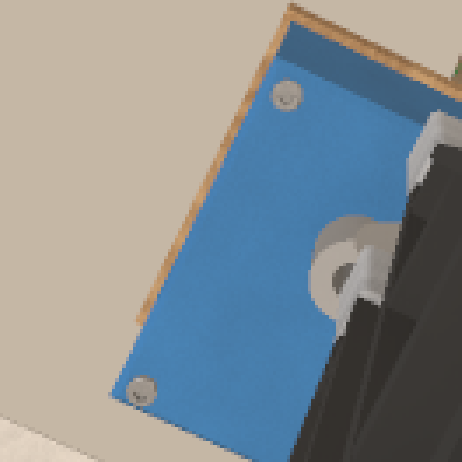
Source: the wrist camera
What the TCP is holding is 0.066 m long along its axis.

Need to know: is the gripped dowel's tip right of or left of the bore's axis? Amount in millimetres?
3.2 mm right
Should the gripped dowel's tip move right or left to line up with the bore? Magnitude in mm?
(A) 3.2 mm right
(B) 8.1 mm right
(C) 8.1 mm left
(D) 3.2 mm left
D
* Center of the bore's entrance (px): (352, 281)
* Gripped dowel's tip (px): (372, 241)
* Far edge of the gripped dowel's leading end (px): (372, 259)
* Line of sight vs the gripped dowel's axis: 8 deg
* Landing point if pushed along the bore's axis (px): (373, 231)
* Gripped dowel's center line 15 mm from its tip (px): (385, 242)
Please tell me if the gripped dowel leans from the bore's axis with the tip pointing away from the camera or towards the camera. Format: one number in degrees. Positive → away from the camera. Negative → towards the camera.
23
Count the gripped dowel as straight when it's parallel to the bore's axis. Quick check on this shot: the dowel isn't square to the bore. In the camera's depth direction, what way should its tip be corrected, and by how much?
Toward the camera, 23°
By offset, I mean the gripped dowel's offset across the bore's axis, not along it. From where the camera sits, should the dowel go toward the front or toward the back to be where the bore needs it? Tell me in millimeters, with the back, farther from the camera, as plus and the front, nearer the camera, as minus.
+10.2 mm
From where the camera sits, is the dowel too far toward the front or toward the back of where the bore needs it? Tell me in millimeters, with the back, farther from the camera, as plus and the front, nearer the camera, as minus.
-10.2 mm
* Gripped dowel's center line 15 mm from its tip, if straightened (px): (370, 276)
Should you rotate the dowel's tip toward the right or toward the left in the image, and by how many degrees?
Toward the right, 8°
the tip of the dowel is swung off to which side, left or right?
left
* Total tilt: 24 deg
